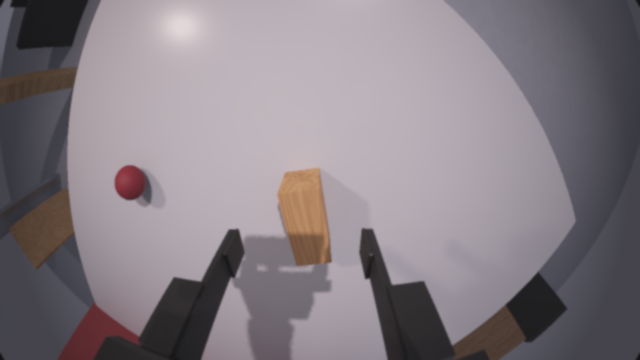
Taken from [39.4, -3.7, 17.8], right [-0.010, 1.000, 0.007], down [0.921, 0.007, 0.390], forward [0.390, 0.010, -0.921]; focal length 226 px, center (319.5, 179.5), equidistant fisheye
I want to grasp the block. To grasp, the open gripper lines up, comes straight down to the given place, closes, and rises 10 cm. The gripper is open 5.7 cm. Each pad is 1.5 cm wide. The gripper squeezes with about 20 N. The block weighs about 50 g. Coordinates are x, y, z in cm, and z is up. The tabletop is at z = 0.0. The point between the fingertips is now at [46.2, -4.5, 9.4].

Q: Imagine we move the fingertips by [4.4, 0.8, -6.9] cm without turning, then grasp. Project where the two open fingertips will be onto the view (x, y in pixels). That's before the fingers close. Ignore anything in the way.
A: [282, 231] and [350, 230]

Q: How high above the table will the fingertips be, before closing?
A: 2.5 cm

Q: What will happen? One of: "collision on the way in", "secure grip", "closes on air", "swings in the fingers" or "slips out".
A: secure grip

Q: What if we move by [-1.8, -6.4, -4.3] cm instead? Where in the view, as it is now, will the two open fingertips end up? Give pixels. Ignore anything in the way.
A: [173, 173] and [247, 171]

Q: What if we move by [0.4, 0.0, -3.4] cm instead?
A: [258, 211] and [350, 210]

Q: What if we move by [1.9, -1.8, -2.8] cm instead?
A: [233, 236] and [321, 237]

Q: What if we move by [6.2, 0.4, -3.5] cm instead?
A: [274, 276] and [349, 275]

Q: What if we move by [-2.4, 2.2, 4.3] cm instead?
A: [260, 274] and [460, 261]

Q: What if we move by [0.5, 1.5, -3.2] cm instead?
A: [281, 215] and [374, 213]

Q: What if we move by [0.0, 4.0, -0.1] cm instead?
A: [324, 242] and [433, 235]

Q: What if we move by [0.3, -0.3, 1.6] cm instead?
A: [228, 266] and [358, 268]
